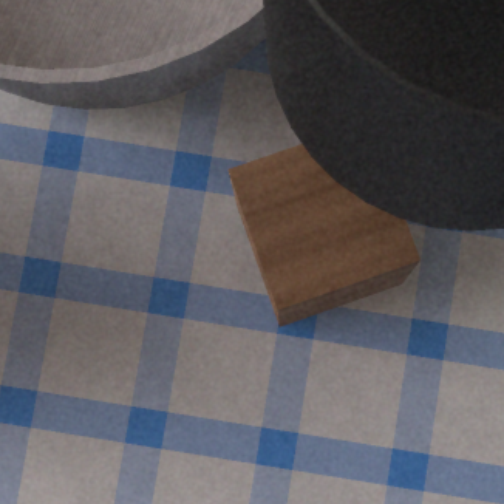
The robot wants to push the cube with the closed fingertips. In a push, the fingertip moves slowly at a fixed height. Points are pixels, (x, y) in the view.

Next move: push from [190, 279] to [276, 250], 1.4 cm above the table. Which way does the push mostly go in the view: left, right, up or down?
right

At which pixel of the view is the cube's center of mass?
[321, 231]

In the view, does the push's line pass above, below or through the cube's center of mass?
Through it

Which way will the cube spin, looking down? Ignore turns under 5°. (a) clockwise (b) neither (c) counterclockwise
b
